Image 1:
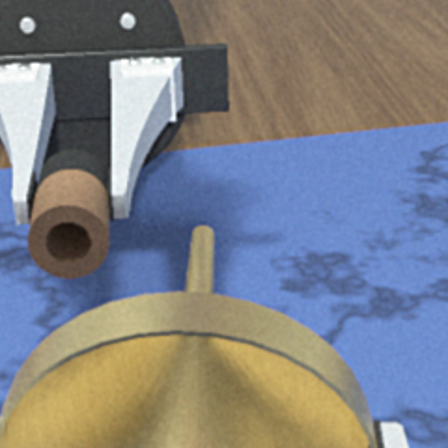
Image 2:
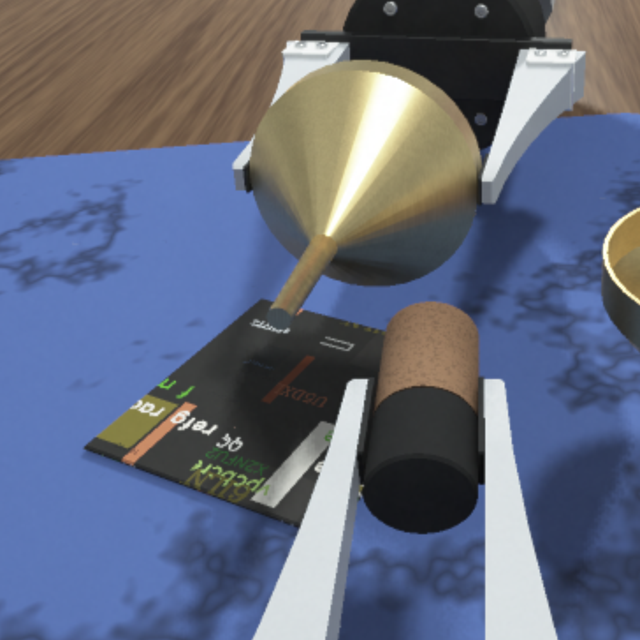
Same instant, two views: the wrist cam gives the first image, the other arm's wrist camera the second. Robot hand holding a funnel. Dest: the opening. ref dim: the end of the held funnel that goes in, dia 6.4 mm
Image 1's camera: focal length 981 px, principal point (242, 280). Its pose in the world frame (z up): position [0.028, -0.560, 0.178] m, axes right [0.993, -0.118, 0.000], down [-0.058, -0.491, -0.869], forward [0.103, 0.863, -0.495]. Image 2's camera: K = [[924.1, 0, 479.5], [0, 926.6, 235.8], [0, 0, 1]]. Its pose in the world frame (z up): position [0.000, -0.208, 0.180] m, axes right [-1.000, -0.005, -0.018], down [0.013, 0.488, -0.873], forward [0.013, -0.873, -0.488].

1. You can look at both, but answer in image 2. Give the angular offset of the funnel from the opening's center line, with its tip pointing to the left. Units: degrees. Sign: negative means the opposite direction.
+8

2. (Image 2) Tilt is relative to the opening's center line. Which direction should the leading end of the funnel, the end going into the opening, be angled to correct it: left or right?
right

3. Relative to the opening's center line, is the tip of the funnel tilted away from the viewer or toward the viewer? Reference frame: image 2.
toward

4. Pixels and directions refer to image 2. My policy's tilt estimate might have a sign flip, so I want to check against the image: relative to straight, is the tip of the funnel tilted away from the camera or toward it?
The tip is tilted toward the camera.

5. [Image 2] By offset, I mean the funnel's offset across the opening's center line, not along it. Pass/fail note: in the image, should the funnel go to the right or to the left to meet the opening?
To the right

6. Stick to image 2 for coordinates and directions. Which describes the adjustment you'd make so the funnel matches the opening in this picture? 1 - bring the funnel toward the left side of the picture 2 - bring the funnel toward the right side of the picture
2
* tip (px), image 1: (203, 235)
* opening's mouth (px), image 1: (68, 242)
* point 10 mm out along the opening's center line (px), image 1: (66, 260)
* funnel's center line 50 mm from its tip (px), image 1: (193, 372)
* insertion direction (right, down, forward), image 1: [-0.12, -0.44, 0.89]
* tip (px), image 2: (278, 318)
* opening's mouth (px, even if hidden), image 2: (432, 339)
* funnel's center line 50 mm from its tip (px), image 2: (343, 214)
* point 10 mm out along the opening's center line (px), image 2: (434, 308)
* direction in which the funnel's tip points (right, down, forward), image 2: [-0.13, 0.43, -0.89]
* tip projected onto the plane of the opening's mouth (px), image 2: (274, 333)
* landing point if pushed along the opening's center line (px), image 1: (201, 227)

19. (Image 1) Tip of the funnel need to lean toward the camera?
No

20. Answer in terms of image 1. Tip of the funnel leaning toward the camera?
Yes

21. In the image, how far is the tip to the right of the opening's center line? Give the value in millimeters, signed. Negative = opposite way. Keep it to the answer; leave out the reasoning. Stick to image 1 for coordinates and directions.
+30.6

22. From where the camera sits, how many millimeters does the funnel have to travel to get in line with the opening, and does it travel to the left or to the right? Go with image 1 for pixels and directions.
30.6 mm, to the left
